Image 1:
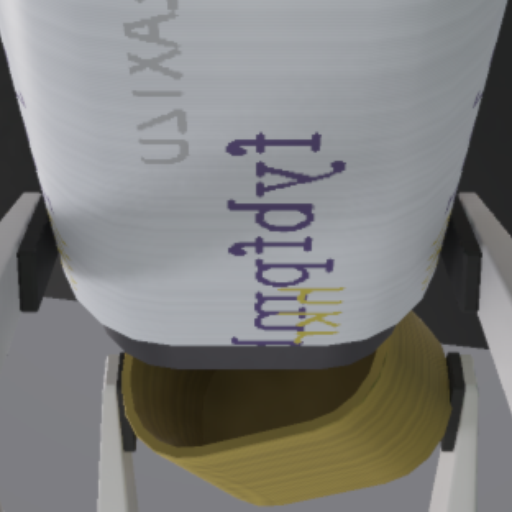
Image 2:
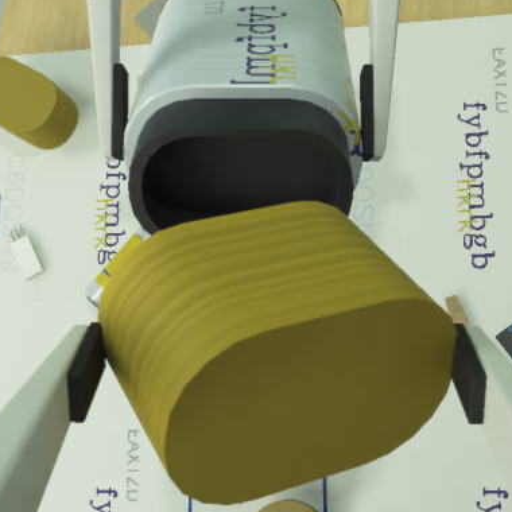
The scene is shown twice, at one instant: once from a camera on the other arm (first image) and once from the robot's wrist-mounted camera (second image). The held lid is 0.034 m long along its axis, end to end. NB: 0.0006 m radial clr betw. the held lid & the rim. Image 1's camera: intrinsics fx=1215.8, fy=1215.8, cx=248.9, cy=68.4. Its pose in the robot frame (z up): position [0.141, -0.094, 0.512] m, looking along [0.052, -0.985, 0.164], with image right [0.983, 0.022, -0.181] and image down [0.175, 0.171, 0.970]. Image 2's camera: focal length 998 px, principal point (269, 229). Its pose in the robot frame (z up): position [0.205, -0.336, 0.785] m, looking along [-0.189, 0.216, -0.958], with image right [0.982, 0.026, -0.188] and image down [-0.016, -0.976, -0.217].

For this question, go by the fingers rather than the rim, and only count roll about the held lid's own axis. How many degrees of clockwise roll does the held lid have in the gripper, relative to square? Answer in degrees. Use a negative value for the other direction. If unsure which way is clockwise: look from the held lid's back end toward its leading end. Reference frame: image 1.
4
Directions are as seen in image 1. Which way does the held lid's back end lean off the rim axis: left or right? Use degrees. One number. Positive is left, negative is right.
-26
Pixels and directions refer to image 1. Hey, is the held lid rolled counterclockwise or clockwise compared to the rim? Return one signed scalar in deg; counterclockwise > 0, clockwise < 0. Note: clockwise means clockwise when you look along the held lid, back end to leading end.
-3
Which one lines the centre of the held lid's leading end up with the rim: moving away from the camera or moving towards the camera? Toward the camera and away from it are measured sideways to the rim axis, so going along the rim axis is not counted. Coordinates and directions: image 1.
Towards
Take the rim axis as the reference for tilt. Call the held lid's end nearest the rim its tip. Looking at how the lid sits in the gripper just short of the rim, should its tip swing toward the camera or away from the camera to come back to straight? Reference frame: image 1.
Its tip should swing 2° away from the camera.
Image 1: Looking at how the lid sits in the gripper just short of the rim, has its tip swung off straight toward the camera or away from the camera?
Its tip has swung 2° toward the camera.
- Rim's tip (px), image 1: (249, 277)
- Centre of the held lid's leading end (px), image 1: (249, 348)
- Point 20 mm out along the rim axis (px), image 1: (249, 329)
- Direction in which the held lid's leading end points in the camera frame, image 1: [-0.44, -0.51, -0.74]
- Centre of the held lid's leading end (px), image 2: (235, 292)
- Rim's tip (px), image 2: (240, 191)
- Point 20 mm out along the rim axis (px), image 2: (237, 239)
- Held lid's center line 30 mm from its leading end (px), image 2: (307, 387)
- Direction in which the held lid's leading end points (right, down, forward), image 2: [-0.44, -0.49, 0.76]
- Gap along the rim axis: 35 mm
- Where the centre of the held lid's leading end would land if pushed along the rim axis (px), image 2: (241, 203)
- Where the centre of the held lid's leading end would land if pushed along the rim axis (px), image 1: (249, 260)
